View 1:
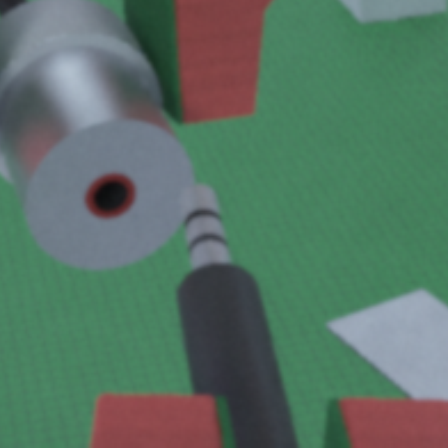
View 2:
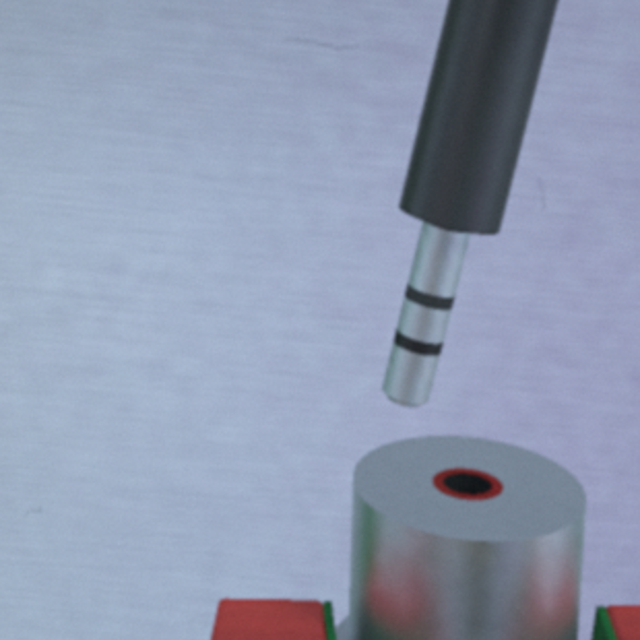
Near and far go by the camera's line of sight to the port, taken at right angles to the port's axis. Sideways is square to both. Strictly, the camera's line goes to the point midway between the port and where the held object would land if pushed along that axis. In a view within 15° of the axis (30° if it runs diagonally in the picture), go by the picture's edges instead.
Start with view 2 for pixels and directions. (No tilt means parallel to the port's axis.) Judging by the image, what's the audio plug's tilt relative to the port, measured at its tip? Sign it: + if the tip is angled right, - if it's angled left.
-11°

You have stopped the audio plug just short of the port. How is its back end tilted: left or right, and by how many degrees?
Right, 11°

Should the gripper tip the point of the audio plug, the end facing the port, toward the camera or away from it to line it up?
Away from it

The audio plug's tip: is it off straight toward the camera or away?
Toward, by 4°.

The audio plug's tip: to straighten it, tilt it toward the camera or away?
Away, by 4°.

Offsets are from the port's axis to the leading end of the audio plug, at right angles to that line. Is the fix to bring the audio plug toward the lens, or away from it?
Away from the lens, 6 mm.

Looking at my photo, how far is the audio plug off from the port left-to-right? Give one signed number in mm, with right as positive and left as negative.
-5 mm
